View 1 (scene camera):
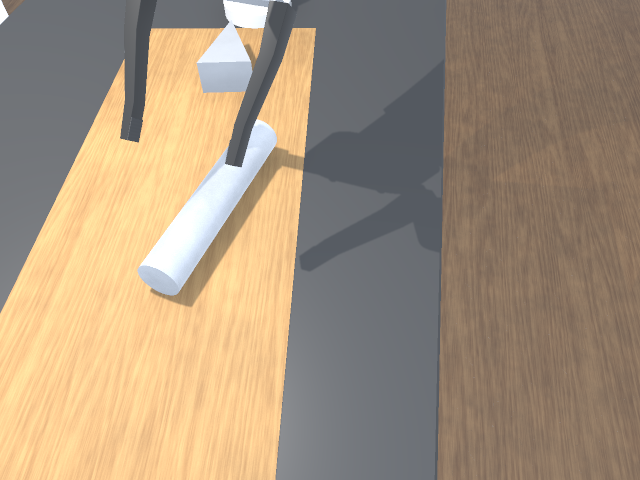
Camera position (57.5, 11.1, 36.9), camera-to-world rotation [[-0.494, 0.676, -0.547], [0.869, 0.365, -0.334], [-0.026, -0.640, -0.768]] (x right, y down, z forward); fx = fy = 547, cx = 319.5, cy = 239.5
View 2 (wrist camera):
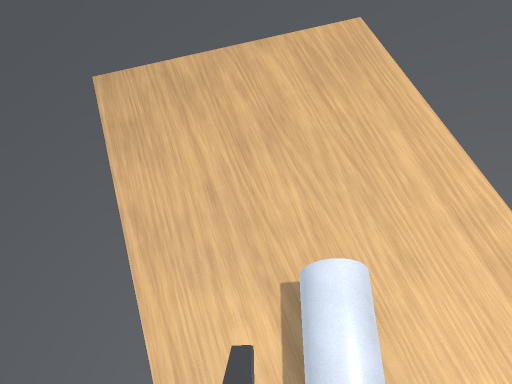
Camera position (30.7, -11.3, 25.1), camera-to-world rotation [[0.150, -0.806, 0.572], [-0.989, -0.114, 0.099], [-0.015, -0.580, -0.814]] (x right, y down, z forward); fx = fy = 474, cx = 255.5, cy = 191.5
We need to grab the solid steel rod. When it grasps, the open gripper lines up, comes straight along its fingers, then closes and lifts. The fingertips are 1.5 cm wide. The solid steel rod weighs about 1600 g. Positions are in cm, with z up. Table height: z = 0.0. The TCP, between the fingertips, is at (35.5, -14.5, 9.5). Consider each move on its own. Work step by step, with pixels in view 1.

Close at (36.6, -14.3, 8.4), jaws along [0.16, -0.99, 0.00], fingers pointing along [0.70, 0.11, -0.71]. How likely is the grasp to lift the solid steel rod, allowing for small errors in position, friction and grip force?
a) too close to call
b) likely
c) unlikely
Open fingertips: (129, 160) and (224, 184)
Their height above the table: 8.4 cm
Way in: clear.
Between the pads: nothing. They close 6.0 cm to the side of it.
Answer: c

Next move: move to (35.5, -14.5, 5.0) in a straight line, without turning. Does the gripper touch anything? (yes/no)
Path of the gripper's tip: (180, 152) to (192, 194)
Height above the table: 9.5 cm to 5.0 cm
Nothing is in the way.
Answer: no
